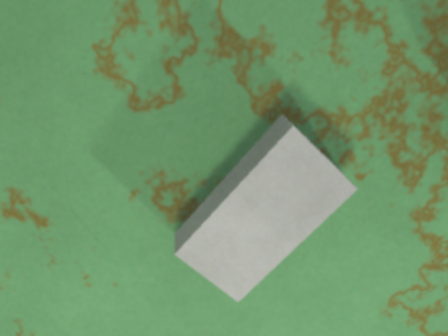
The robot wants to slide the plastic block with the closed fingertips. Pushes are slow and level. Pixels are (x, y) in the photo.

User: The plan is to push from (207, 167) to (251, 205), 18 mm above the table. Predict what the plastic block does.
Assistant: It slides along with almost no turn.
